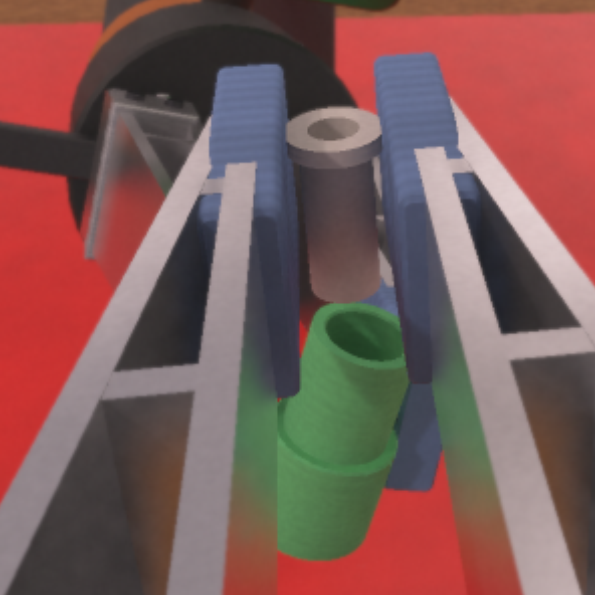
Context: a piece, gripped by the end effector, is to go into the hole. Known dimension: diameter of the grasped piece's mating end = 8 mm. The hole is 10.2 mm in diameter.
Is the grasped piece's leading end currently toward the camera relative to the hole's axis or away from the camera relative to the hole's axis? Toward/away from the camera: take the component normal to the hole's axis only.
Toward
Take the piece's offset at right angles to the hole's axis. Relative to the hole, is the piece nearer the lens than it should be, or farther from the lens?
Nearer
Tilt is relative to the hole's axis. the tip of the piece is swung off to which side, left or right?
right
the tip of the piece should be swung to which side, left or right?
left
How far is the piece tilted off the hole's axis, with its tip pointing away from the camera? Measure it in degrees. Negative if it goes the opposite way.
6
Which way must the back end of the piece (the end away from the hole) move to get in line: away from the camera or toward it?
Away from the camera
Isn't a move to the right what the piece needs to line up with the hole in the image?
Yes
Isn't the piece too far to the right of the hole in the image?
No
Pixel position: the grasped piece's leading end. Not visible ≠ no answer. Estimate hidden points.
[346, 283]
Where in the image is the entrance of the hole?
[366, 334]
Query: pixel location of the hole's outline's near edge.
[360, 356]
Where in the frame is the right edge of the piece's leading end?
[380, 285]
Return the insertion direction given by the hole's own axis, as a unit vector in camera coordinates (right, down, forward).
[-0.29, 0.87, 0.39]
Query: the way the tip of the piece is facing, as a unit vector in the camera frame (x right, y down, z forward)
[0.03, 0.88, 0.47]
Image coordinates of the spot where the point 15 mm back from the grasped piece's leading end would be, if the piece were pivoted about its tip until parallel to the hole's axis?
[381, 170]
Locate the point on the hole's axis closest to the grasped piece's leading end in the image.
[386, 274]
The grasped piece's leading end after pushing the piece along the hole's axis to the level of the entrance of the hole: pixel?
[326, 345]
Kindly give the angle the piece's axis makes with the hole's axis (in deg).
19 deg
